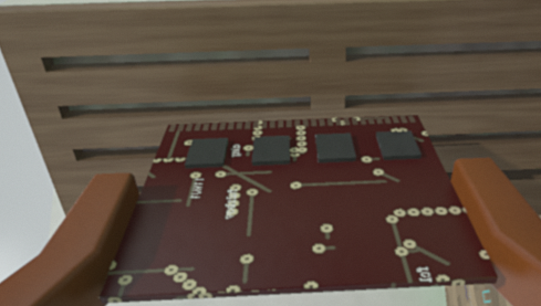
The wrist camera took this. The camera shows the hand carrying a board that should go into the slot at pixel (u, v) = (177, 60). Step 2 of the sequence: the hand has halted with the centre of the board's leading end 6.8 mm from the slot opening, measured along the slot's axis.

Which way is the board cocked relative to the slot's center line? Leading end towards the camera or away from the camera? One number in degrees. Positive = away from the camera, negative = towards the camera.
-2
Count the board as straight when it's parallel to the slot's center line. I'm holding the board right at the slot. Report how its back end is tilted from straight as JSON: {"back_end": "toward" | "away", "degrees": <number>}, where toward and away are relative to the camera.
{"back_end": "away", "degrees": 2}
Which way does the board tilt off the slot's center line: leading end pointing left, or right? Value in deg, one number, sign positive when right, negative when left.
0
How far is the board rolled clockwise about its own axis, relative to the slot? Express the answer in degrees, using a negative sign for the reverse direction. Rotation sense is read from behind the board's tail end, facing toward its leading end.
0
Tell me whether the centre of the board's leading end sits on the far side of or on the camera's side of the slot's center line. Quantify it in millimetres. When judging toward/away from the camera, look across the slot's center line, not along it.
5.9 mm to the far side
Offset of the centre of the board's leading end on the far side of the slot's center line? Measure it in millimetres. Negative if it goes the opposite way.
+5.9
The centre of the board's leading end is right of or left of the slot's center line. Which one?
right
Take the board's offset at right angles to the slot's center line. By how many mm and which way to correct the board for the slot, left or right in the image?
30.1 mm left
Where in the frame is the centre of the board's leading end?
[294, 122]
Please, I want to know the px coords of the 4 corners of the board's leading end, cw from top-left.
[172, 123], [413, 114], [412, 120], [173, 129]
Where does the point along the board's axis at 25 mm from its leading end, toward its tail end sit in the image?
[296, 178]
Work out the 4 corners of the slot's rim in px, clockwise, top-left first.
[40, 57], [309, 48], [310, 63], [45, 72]
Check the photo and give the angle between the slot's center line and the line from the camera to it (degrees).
22
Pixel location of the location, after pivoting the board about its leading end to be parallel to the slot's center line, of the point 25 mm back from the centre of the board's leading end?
[296, 175]
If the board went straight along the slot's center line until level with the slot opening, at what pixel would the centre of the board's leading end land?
[293, 110]
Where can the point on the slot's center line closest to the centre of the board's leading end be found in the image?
[172, 70]
